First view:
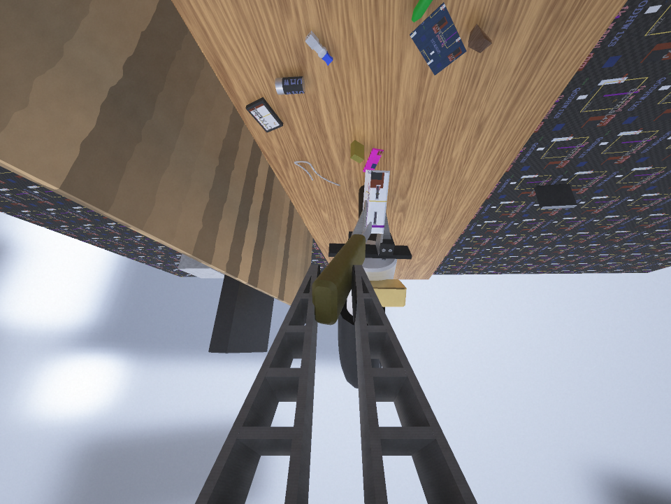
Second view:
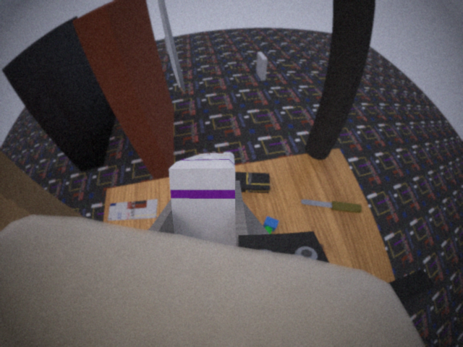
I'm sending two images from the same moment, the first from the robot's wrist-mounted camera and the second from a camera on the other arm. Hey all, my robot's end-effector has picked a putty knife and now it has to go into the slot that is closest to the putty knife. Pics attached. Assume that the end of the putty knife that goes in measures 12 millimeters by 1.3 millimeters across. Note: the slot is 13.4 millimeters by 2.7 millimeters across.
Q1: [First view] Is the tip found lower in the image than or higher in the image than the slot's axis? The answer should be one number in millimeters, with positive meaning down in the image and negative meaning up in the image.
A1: 3
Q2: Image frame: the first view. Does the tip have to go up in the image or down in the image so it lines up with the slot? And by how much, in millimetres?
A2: 3 mm up
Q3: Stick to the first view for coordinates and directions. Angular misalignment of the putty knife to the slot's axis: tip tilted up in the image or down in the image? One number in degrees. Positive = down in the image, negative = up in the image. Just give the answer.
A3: 1
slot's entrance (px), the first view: [375, 217]
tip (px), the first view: [371, 226]
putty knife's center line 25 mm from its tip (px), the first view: [367, 231]
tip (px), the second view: [182, 90]
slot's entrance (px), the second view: [204, 157]
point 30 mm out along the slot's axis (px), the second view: [204, 78]
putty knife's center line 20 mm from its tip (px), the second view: [171, 46]
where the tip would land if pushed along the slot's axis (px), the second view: [182, 158]
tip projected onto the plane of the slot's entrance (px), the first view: [368, 220]
